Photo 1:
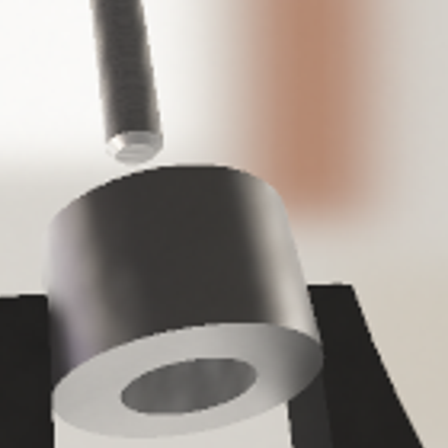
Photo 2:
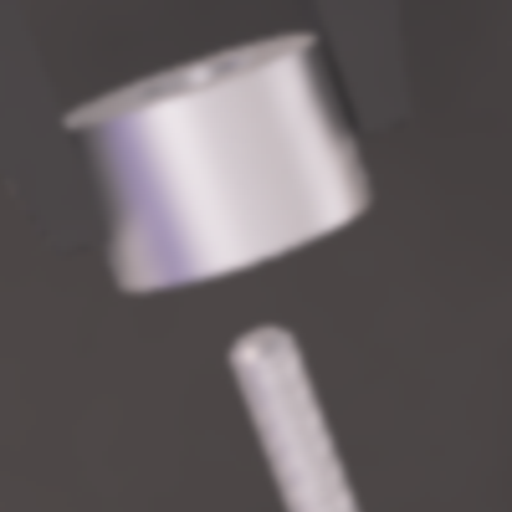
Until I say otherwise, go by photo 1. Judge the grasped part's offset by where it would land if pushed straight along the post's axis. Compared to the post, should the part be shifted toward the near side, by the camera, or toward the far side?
Toward the near side, 1.6 mm.

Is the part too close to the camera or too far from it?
Too far

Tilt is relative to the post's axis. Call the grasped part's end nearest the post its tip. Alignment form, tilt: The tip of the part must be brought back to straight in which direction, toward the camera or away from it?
The tip must be brought back 8° toward the camera.

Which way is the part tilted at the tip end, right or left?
Left

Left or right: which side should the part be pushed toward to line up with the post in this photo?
left

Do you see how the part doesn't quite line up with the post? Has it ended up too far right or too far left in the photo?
It's ended up too far right.

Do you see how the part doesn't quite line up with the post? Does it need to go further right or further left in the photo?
It needs to go further left.
